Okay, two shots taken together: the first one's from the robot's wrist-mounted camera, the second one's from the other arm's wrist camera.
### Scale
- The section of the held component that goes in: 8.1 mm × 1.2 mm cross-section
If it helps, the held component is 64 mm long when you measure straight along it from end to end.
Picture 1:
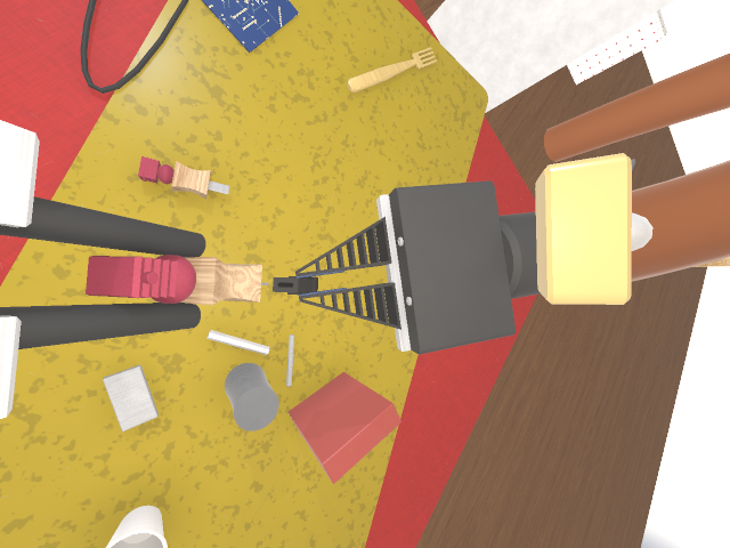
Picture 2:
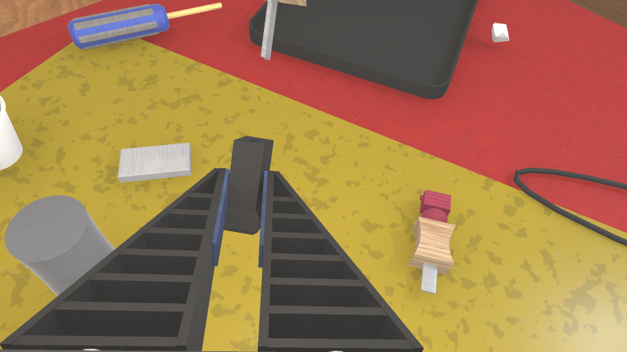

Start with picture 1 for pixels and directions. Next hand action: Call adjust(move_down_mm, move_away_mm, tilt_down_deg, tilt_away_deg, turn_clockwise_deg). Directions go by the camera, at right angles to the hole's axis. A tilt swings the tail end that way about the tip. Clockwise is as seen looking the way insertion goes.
adjust(0.0, 0.0, 0, 0, 0)
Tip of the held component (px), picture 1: x=261, y=283
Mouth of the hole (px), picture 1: x=285, y=284
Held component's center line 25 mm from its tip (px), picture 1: x=222, y=281
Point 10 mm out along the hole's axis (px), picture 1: x=275, y=284
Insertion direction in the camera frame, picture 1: [0.25, 0.06, 0.97]
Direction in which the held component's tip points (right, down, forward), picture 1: [0.25, 0.06, 0.97]
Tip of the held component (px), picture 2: x=265, y=58
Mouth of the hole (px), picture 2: x=255, y=140
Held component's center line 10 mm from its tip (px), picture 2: x=270, y=18
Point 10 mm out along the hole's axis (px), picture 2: x=259, y=103
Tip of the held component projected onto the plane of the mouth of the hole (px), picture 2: x=255, y=140
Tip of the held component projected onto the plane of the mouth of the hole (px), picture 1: x=285, y=284
